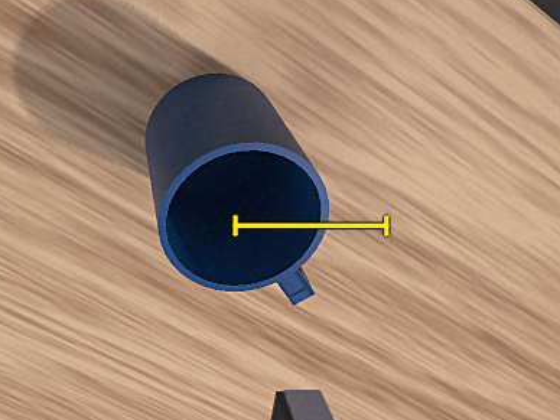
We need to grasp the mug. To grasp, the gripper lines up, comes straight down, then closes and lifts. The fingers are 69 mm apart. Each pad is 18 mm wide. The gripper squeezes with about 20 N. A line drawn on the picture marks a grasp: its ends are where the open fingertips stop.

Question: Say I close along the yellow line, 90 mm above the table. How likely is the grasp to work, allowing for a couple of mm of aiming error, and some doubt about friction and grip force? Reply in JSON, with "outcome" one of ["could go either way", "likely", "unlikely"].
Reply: {"outcome": "likely"}
